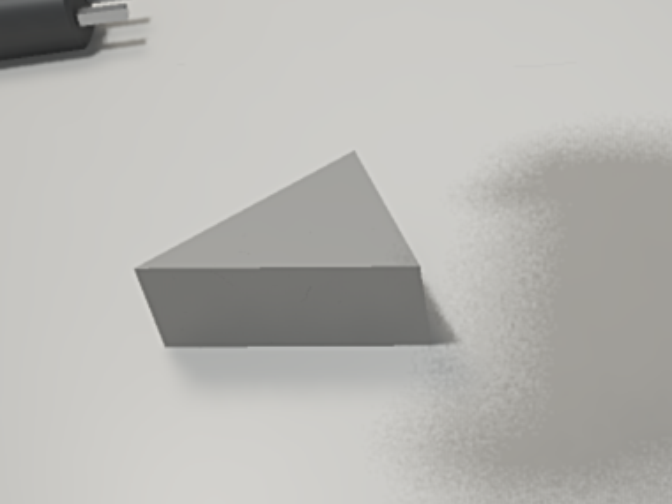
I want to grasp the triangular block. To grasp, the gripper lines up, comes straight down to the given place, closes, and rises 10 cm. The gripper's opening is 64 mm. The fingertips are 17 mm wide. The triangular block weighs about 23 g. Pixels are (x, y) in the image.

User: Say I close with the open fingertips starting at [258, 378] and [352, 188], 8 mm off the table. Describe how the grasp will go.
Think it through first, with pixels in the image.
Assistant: Way in: clear.
The fingers overlap it by 13 mm from their tips.
Width at the pads: 44 mm
Once gripped, the pads press on it head-on.
Weight: about 23 g
Center of mass: [315, 262], 6 mm horizontally from the middle of where it's gripped
The pads can hold that.
Answer: It's held firmly, and lifts cleanly.
